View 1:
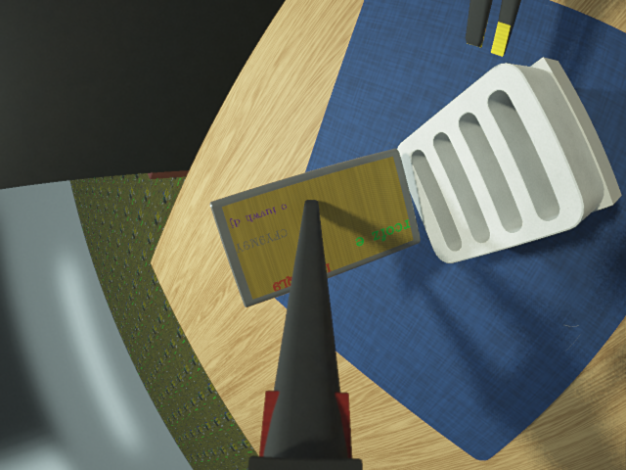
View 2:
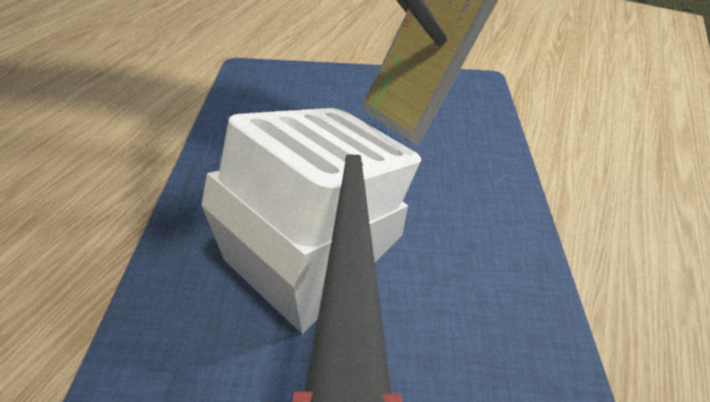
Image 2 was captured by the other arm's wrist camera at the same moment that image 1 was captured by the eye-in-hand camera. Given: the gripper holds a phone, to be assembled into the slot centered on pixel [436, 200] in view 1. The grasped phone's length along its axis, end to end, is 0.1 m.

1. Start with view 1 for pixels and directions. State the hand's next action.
Tilt the phone's rear end 11° closer to the camera, pivoting on its tip. Turn it 17° counterclockwise, as seen from its rear end. Move the phone 6.8 mm down in the image and 11.9 mm closer to the camera. Then slide it straight in.
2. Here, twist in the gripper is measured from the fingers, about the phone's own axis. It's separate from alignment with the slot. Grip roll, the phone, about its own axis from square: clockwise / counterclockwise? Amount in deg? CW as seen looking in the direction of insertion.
29° counterclockwise
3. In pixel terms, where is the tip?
(407, 196)
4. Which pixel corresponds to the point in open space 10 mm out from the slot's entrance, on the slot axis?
(423, 204)
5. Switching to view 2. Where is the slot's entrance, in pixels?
(363, 133)
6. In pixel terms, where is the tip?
(387, 125)
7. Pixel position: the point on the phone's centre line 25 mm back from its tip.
(407, 87)
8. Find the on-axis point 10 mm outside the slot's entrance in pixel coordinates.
(368, 117)
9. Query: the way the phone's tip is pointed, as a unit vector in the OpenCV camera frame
[-0.44, 0.84, 0.33]
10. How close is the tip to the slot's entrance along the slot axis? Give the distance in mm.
8.0 mm
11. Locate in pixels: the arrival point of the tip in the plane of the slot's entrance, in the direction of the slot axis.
(383, 137)
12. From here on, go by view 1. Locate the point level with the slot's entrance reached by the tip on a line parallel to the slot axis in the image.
(418, 193)
